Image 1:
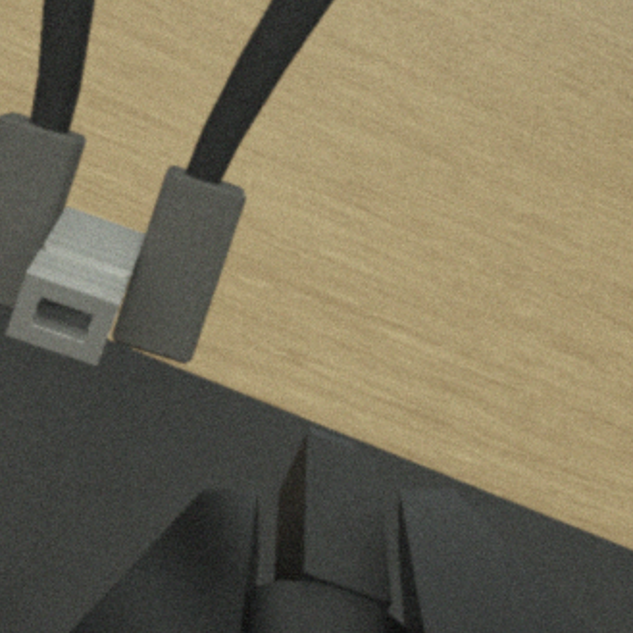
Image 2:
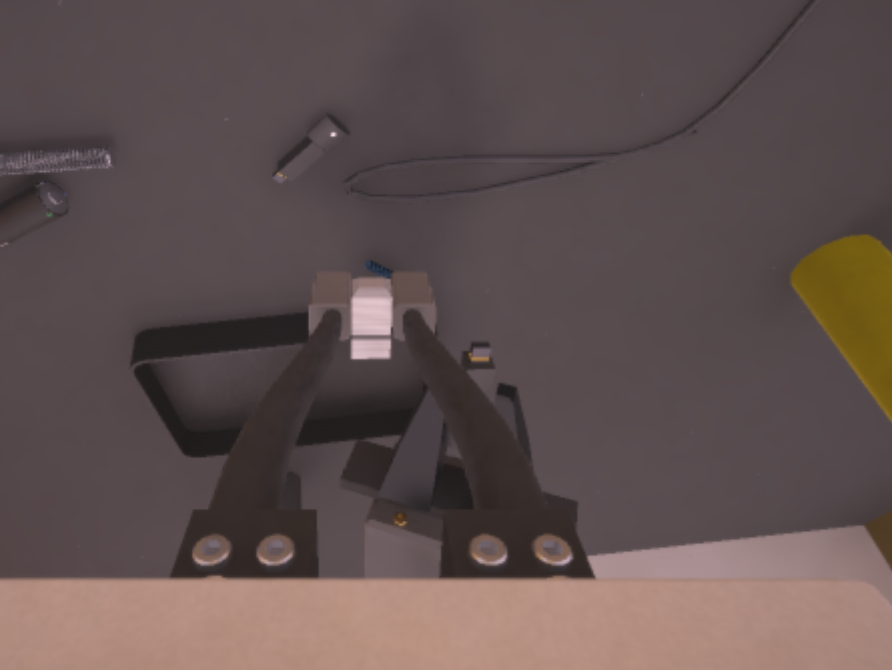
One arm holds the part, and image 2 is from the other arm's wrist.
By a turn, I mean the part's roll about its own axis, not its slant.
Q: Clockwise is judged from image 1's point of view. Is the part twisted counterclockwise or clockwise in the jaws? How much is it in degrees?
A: Clockwise, 23°
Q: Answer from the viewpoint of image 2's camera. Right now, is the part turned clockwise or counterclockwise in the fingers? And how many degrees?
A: Counterclockwise, 23°
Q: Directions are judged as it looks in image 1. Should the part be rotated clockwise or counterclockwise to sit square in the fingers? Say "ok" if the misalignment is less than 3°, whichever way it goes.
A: Counterclockwise
